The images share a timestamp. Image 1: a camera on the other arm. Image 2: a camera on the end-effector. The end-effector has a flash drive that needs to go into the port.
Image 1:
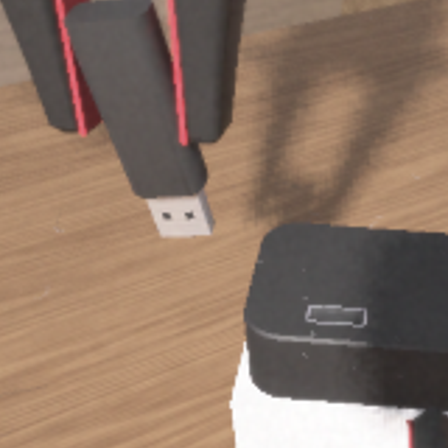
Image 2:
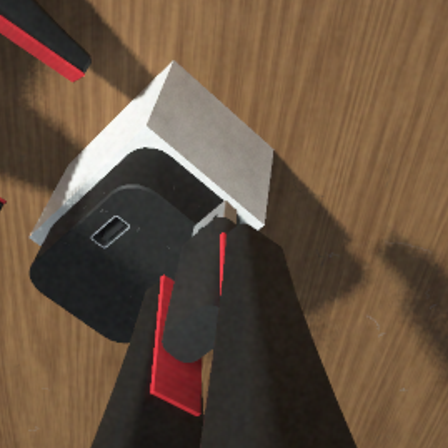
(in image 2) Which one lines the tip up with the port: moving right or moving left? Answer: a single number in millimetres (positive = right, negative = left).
-26.8

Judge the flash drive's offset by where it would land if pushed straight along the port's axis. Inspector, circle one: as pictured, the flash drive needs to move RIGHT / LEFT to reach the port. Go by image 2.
Left

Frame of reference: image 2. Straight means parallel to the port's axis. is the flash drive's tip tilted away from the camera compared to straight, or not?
yes

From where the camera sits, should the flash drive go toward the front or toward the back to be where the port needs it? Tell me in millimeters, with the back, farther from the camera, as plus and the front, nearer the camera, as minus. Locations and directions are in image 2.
+26.0 mm

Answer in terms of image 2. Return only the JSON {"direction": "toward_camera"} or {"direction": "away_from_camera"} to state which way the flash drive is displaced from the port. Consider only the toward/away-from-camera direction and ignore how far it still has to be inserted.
{"direction": "toward_camera"}
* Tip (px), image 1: [188, 230]
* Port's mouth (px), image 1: [336, 315]
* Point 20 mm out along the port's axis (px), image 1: [338, 241]
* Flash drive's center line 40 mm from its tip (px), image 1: [123, 53]
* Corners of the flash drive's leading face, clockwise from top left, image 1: [166, 225], [215, 223], [211, 235], [161, 238]
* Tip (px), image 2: [215, 218]
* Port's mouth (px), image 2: [110, 232]
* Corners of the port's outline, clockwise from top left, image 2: [91, 237], [116, 215], [129, 226], [104, 247]
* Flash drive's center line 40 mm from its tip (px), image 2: [201, 311]
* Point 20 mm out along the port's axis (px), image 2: [91, 278]
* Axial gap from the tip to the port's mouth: 11.2 mm
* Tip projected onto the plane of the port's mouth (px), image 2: [220, 193]
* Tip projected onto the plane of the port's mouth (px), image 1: [194, 270]

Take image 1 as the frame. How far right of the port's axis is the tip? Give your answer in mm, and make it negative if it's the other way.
-32.2

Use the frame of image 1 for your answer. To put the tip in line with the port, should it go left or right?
Right
